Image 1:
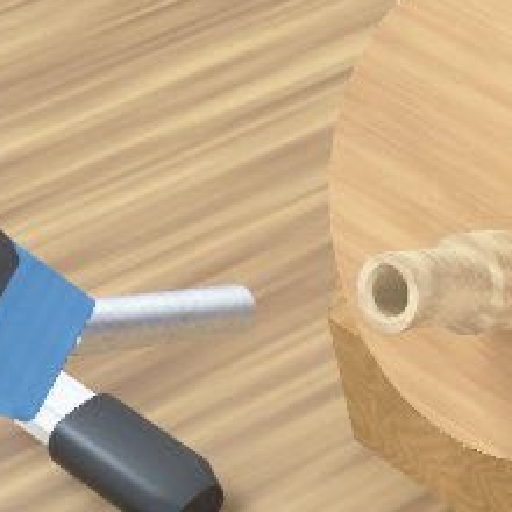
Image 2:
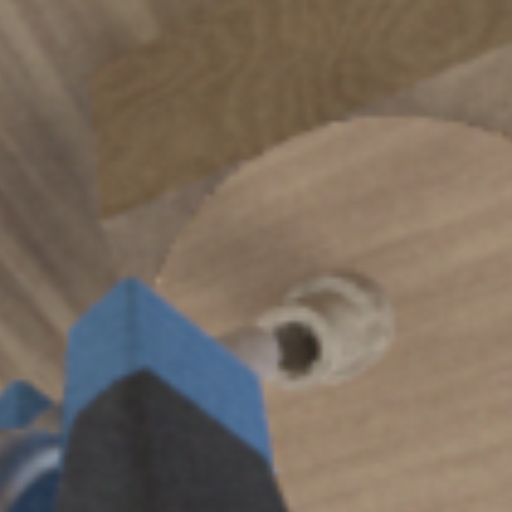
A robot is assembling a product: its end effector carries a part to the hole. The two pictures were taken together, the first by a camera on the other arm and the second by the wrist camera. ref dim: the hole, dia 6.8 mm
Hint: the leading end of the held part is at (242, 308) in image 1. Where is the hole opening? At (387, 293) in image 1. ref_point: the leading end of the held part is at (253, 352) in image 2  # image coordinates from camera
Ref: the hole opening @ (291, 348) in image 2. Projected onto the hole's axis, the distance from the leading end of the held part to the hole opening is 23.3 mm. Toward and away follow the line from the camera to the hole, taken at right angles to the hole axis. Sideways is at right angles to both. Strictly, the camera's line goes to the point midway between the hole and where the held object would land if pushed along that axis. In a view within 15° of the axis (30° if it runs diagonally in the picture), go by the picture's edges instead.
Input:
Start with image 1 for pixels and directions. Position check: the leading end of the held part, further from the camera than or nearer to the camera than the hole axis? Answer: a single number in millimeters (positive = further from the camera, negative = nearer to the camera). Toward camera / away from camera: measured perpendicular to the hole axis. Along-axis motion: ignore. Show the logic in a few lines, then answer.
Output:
Image 1: leading end at (242, 308), hole at (387, 293)
Image 2: leading end at (253, 352), hole at (291, 348)
Let g be the gap along the axis, d the offset away from image 1's camera, and s the offset downward in image 1
s ≈ -0.2 mm
In image 1 it looks 18.8 mm out along the axis: 0.68 g + 0.74 d = 18.8
In image 2 it looks 4.0 mm out along the axis: 0.33 g - 0.86 d + 0.38 s = 4.0
Solving: g = 23.1 mm, d = 4.1 mm
=> 4.1
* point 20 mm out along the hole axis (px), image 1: (283, 305)
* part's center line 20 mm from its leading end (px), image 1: (117, 323)
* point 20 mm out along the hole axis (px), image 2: (240, 374)
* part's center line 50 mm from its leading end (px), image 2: (35, 457)
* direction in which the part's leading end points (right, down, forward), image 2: [0.44, -0.21, 0.87]
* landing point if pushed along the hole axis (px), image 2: (311, 324)
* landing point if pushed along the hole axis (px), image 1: (365, 294)
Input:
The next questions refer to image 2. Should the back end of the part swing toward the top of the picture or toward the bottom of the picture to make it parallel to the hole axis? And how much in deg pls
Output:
0 deg
